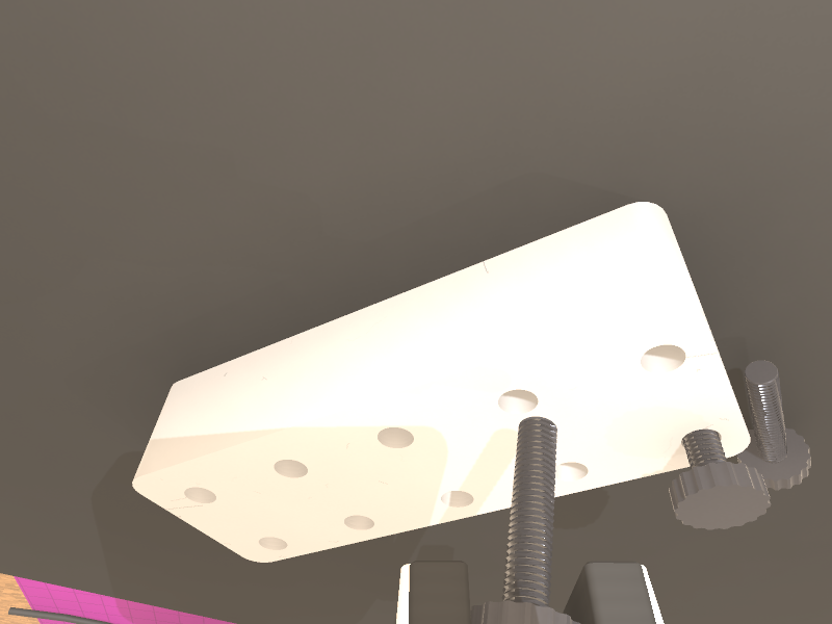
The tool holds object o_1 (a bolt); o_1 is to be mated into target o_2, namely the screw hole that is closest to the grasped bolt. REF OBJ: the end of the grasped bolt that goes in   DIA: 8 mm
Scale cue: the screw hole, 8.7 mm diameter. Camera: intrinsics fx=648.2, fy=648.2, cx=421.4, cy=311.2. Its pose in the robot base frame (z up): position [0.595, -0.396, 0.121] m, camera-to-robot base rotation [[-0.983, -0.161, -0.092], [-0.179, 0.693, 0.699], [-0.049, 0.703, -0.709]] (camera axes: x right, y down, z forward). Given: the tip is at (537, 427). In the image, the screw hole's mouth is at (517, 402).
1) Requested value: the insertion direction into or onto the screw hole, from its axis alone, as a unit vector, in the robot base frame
[0.00, 0.00, -1.00]

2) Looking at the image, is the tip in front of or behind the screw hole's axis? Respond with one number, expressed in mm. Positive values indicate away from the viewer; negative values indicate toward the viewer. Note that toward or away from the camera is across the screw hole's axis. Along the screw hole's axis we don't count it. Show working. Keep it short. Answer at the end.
Tip at (537, 427), screw hole at (517, 402)
Gap along the axis ≈ 10.3 mm
Pushed straight in, it lands at (534, 387)
Its miss has a component of 13.7 px toward the viewer
Scale that way ≈ 2.86 px/mm
Offset = 13.7 / 2.86 = 4.8 mm
Answer: -4.8

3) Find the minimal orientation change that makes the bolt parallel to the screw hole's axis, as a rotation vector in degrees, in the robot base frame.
[2, -7, 0]

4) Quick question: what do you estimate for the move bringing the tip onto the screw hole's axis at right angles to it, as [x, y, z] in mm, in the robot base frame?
[1.9, 5.8, 0.0]

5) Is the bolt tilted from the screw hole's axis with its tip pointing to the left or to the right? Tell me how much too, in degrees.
Right, 8 degrees

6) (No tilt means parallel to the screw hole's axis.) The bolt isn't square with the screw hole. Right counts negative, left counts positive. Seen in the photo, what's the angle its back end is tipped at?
8°

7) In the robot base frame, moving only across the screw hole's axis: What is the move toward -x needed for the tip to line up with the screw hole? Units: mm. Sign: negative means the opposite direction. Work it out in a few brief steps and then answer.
Move to the right ≈ -3.7 mm, along [-0.94, -0.34, 0.00]
Move away from the viewer ≈ 4.8 mm, along [-0.34, 0.94, 0.00]
x: -3.7 × -0.94 + 4.8 × -0.34 = 1.8 mm
Answer: -1.8

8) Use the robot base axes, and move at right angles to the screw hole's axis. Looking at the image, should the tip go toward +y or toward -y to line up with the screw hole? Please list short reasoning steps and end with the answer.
Move to the right ≈ -3.7 mm, along [-0.94, -0.34, 0.00]
Move away from the viewer ≈ 4.8 mm, along [-0.34, 0.94, 0.00]
y: -3.7 × -0.34 + 4.8 × 0.94 = 5.8 mm
Answer: +y

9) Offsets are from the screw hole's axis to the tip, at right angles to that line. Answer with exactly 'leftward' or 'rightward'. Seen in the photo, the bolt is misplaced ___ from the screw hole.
rightward

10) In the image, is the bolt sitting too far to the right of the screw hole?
Yes
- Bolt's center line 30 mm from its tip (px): (528, 571)
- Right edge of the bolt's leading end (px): (557, 428)
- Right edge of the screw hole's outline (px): (538, 400)
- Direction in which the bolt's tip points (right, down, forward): [0.18, -0.70, 0.70]
